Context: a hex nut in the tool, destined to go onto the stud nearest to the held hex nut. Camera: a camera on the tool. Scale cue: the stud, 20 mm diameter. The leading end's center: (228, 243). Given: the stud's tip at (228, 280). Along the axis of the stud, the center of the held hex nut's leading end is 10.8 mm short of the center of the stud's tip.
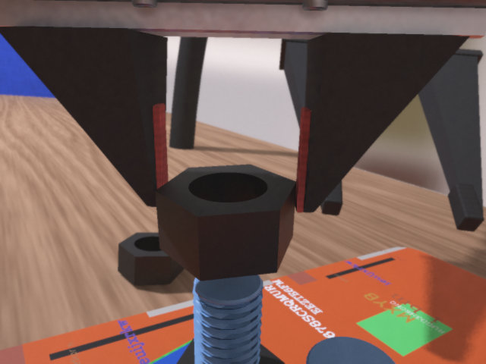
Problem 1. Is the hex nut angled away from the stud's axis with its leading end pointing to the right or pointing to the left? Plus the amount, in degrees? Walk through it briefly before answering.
Leading end at (228, 243)
10 mm back along its center line: (228, 210)
If it were straight, that would be at (228, 209)
The difference has a component of 0.5 px to the left
At about 3.76 px/mm, that's 0.5 / 3.76 = 0.1 mm
Its tail end leans asin(0.1 / 10) = 1° that way, so its leading end points to the right
=> right, 1°
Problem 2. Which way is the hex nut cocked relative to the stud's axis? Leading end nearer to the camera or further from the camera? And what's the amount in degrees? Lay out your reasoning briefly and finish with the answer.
If it were straight, the hex nut would be seen about 62° from end-on
It's seen about 59° from end-on
Its tail end leans 62 - 59 = 3° nearer to the camera, so its leading end points further from the camera
=> further, 3°
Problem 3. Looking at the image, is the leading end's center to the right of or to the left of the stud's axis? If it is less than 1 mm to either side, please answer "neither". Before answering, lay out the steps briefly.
Leading end at (228, 243), stud at (228, 280)
Gap along the axis ≈ 10.8 mm
Pushed straight on, it lands at (228, 277)
Its miss has a component of 0.2 px to the left
Scale that way ≈ 3.55 px/mm
Offset = 0.2 / 3.55 = 0.1 mm
=> neither
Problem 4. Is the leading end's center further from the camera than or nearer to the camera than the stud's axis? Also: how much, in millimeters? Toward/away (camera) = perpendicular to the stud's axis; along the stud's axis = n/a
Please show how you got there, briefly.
Leading end at (228, 243), stud at (228, 280)
Gap along the axis ≈ 10.8 mm
Pushed straight on, it lands at (228, 277)
Its miss has a component of 3.5 px further from the camera
Scale that way ≈ 1.99 px/mm
Offset = 3.5 / 1.99 = 1.8 mm
=> further, 1.8 mm
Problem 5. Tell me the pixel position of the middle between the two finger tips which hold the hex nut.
(230, 206)
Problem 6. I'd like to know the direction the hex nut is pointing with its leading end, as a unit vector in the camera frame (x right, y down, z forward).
[-0.01, 0.93, 0.37]
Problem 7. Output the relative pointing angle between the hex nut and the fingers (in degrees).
3°
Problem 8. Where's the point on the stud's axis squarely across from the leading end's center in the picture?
(228, 246)
